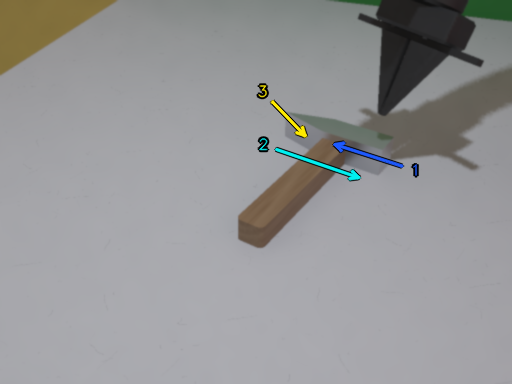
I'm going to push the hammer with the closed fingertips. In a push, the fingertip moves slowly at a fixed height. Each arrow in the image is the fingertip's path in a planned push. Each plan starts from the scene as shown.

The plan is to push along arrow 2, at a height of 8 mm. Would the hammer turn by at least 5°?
Yes.

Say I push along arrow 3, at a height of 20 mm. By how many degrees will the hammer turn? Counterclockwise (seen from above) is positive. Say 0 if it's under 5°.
29

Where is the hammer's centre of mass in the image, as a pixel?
(340, 146)
